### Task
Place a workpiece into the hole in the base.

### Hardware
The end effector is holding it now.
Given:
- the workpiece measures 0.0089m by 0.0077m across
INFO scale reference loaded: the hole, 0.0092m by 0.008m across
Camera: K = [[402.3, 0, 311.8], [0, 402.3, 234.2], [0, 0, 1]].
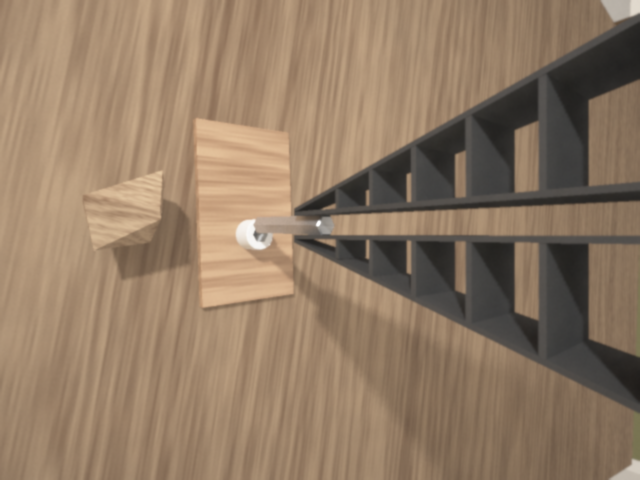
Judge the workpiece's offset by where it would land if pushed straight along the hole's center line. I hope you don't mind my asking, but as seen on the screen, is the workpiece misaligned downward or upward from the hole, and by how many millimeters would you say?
Upward, 4.8 mm
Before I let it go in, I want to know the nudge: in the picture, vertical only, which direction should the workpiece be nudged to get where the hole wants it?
Down
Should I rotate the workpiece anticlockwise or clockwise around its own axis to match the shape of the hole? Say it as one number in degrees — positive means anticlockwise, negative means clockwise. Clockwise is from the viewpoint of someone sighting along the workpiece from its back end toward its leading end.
2
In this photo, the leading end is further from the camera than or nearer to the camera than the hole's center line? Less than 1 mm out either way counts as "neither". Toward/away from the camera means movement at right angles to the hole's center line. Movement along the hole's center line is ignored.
nearer
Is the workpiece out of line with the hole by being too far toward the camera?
Yes
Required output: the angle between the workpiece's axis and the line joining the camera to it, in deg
28°
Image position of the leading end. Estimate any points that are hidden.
(260, 224)
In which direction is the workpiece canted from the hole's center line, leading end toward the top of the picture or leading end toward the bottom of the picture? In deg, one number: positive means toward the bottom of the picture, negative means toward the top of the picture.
-2
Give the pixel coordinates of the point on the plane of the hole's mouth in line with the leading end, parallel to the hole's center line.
(253, 225)
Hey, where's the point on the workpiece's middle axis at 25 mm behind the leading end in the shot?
(287, 225)
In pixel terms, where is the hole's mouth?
(260, 234)
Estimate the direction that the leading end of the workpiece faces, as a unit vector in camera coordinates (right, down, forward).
[-0.58, -0.02, 0.81]
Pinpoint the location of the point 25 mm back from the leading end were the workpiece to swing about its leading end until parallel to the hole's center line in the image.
(289, 223)
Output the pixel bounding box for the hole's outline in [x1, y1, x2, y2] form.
[253, 226, 267, 242]
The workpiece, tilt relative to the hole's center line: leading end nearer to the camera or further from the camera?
further
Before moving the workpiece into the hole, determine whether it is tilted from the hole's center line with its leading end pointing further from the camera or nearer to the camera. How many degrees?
further, 3°
